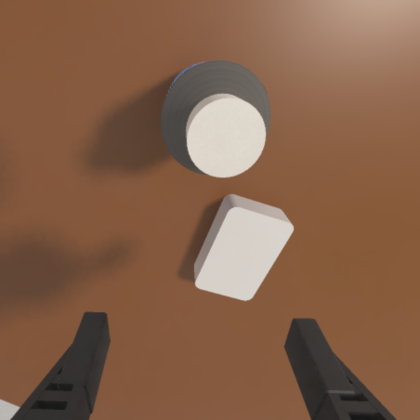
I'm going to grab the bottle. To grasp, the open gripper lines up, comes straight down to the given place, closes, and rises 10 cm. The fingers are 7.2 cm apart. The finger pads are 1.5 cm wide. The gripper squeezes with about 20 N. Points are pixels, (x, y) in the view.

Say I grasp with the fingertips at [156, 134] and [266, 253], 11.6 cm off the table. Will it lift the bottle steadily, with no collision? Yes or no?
No
